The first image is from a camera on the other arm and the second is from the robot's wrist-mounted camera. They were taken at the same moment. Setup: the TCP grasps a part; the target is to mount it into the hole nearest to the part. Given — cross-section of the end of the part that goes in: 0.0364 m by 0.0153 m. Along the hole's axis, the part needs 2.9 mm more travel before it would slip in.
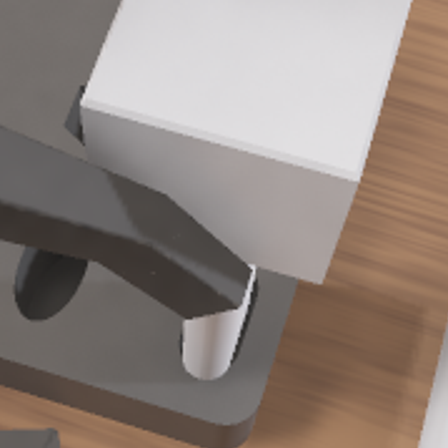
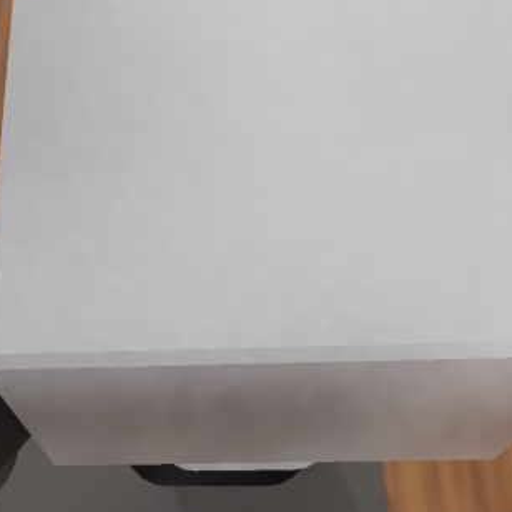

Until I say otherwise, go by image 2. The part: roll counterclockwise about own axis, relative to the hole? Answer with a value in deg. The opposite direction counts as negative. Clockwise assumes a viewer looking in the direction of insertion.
1

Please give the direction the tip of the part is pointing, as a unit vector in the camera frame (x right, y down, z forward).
[0.08, 0.42, 0.90]

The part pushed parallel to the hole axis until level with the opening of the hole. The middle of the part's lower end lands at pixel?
[242, 438]

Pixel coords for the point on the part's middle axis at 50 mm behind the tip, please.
[249, 359]

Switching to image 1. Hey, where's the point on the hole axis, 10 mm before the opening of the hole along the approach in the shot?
[221, 301]

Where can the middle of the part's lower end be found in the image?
[216, 328]

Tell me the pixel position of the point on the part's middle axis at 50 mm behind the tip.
[227, 243]

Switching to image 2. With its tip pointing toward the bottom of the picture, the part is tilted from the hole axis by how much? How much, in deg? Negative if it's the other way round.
0

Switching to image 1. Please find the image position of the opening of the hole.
[219, 315]

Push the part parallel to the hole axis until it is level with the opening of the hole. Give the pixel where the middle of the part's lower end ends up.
[215, 332]

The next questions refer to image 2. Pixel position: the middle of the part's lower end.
[243, 435]

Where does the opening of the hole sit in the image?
[215, 441]
